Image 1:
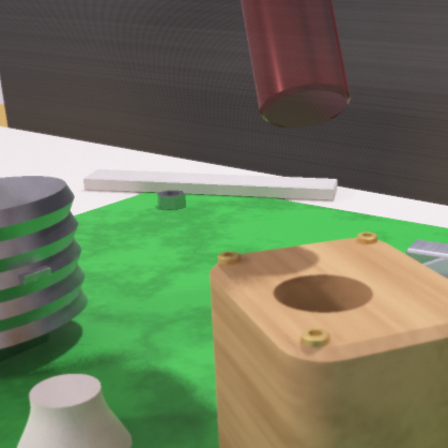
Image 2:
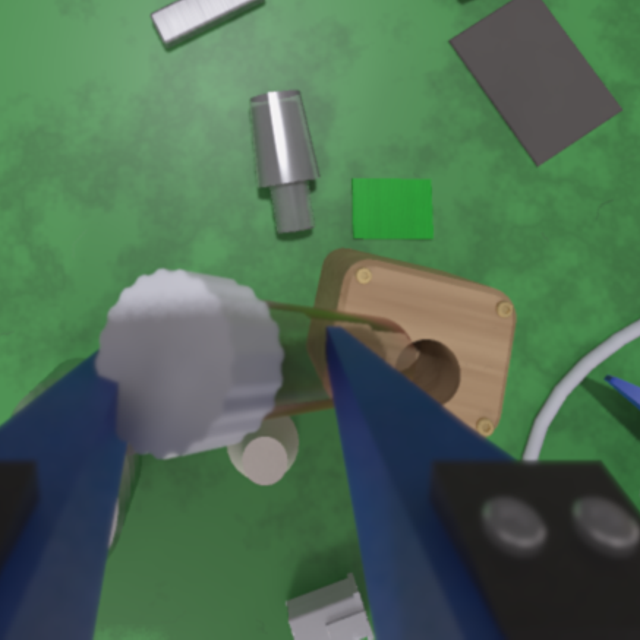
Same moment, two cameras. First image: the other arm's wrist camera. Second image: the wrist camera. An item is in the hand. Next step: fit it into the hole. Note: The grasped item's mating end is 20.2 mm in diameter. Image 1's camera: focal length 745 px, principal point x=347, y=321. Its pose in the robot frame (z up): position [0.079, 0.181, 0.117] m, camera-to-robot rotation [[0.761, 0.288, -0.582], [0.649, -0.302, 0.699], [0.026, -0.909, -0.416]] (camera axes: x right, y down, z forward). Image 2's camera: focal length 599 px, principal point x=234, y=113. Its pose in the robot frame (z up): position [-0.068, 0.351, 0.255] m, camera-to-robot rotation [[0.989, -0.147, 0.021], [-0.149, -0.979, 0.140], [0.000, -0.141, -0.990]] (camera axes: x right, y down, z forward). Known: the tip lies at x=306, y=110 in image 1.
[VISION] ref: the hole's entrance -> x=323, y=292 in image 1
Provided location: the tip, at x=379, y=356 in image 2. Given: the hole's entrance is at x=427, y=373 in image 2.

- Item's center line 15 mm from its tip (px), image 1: x=294, y=47
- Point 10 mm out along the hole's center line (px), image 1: x=323, y=246
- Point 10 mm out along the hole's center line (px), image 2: x=438, y=382
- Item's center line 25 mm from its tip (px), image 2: x=341, y=357
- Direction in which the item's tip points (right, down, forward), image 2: [0.53, 0.32, 0.78]
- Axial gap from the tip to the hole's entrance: 32.7 mm
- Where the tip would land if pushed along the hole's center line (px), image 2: x=354, y=329
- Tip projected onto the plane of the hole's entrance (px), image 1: x=305, y=250

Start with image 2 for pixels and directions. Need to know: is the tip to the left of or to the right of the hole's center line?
Left

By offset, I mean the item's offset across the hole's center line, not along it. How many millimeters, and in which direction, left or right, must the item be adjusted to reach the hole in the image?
22.6 mm, right

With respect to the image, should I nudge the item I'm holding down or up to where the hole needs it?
down

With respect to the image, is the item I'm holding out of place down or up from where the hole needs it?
up

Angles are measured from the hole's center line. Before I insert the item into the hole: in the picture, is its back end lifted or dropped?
Lifted

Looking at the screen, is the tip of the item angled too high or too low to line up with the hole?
Too low

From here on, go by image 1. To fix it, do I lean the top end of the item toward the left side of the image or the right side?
Right side

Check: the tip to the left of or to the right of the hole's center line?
Left

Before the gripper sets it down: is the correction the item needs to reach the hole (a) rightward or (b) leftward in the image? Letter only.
a

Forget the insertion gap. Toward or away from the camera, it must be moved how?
Toward the camera

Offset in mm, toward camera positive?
-25.8 mm
